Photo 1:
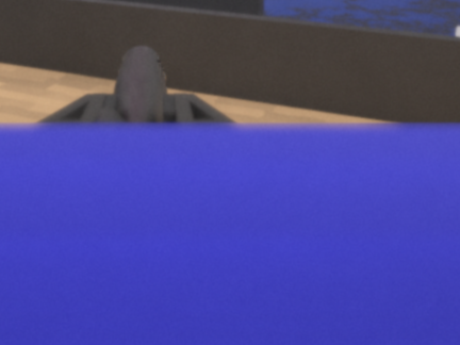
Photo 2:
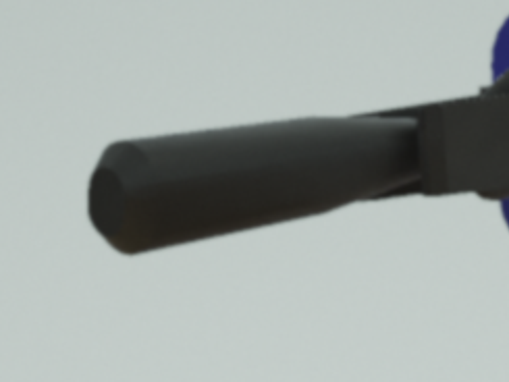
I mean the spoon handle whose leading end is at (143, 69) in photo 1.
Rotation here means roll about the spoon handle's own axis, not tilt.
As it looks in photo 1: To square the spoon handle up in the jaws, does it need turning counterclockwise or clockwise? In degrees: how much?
clockwise, 20°
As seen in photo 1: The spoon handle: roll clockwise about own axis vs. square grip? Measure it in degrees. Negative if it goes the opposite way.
-20
